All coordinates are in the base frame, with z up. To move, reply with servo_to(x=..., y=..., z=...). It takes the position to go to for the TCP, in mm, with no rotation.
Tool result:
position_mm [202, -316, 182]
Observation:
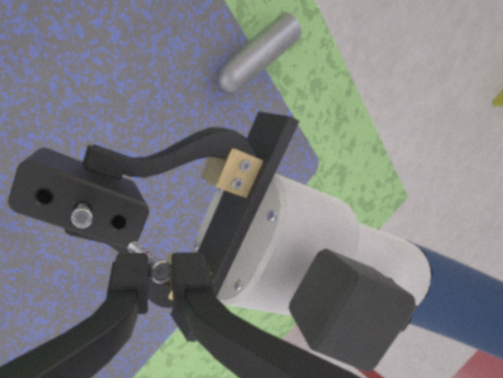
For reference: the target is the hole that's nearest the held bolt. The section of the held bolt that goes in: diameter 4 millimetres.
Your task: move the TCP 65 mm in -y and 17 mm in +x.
servo_to(x=219, y=-381, z=182)
